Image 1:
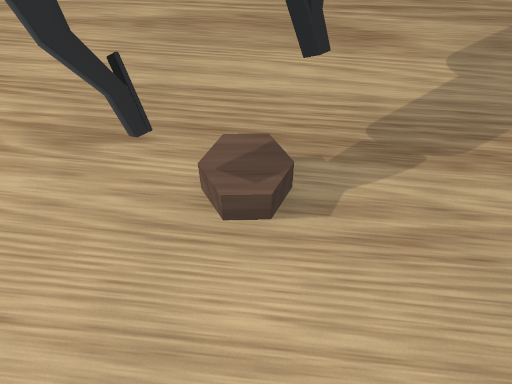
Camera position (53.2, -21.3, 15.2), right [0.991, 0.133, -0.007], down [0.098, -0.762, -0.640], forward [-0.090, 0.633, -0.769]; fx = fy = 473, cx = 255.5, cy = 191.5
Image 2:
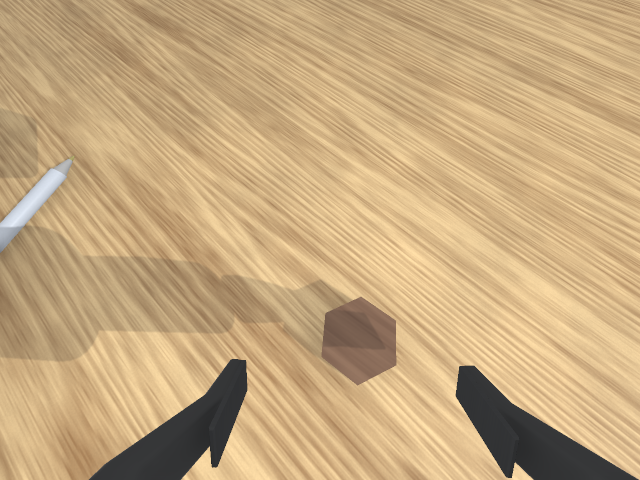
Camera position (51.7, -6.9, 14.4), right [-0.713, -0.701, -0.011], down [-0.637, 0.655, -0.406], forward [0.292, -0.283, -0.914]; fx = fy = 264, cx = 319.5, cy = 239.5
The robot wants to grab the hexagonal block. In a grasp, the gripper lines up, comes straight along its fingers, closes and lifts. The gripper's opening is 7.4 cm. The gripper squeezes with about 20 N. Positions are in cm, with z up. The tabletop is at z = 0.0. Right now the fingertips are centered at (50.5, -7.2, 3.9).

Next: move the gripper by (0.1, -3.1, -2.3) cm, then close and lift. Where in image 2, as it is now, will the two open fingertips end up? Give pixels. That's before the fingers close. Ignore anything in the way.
(310, 317) and (469, 321)

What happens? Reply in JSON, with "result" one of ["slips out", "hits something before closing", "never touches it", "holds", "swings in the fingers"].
{"result": "holds"}

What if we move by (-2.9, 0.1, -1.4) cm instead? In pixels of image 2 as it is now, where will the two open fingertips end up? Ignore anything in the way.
(303, 435) and (505, 441)

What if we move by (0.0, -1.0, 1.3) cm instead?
(261, 351) and (493, 357)

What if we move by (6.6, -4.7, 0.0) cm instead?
(236, 187) and (391, 189)

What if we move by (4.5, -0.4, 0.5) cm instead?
(178, 277) and (366, 281)
